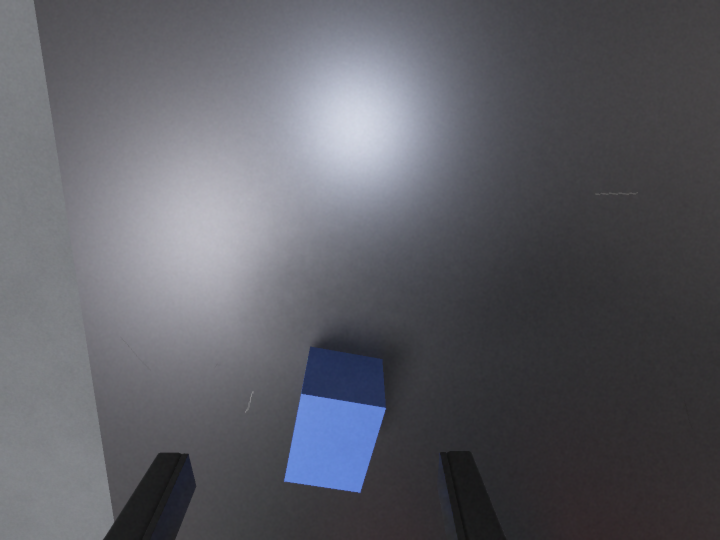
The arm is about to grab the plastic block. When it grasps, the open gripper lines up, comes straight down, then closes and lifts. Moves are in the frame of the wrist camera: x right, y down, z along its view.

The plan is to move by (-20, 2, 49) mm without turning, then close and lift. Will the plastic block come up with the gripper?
No

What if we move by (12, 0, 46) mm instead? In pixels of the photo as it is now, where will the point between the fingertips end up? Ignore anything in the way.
(362, 409)

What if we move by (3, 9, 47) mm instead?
(336, 435)
